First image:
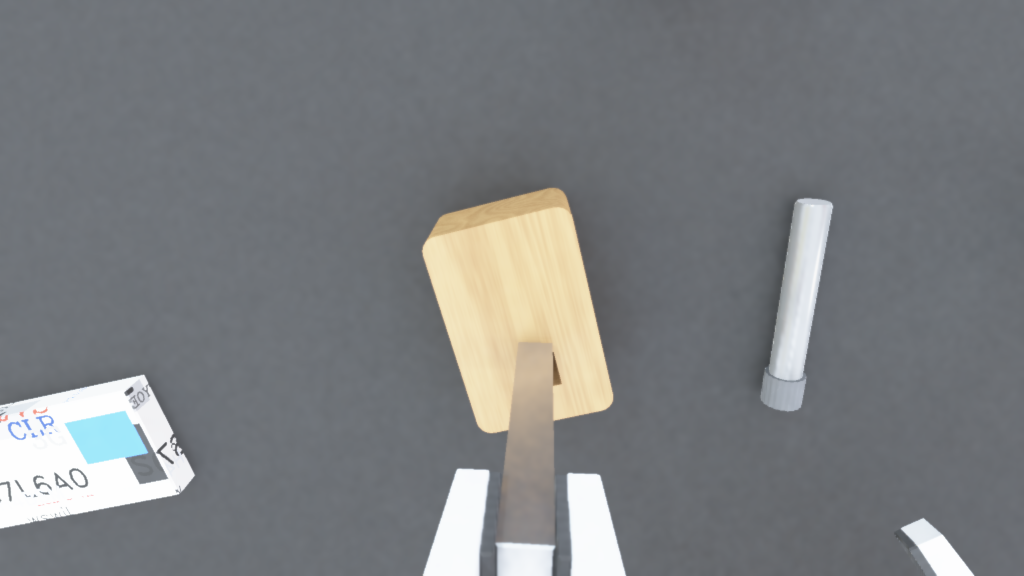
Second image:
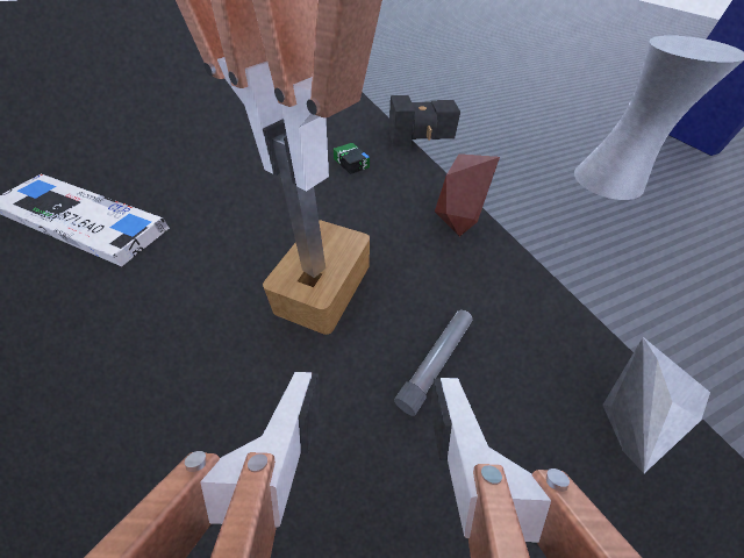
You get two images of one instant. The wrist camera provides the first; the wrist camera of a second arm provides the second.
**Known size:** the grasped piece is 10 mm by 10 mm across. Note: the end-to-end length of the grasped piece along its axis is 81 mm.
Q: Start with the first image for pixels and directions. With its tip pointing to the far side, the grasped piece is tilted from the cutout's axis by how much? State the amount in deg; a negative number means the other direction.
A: 1
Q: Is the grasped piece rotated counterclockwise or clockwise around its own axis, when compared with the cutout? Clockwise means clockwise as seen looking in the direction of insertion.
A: Clockwise
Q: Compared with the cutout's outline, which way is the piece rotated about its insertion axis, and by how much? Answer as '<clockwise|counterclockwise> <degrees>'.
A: clockwise 15
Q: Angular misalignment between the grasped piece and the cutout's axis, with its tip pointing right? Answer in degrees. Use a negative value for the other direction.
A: 2
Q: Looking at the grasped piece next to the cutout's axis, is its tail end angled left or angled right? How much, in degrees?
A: Left, 2°
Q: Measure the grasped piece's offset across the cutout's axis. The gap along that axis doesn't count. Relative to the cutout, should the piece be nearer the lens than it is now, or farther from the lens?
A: Farther
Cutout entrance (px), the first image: (539, 372)
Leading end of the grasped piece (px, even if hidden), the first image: (535, 357)
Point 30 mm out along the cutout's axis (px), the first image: (541, 429)
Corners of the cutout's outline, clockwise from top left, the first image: (517, 359), (553, 351), (562, 384), (526, 391)
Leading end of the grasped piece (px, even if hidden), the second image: (314, 269)
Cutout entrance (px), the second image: (309, 277)
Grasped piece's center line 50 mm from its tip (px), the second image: (300, 199)
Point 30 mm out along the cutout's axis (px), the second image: (302, 240)
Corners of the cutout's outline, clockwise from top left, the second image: (306, 268), (322, 273), (313, 287), (296, 281)
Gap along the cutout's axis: 1 mm
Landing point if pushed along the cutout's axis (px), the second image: (314, 270)
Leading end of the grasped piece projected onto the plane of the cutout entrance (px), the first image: (534, 355)
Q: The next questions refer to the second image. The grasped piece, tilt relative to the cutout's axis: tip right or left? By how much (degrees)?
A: Right, 1°
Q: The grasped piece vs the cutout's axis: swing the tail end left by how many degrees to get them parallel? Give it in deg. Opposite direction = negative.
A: -1
